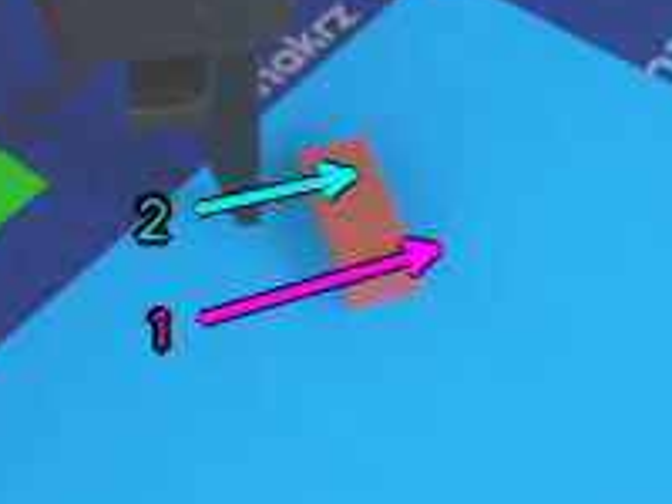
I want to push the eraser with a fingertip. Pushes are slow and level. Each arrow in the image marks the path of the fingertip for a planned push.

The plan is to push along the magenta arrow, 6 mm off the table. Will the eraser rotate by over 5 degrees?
Yes
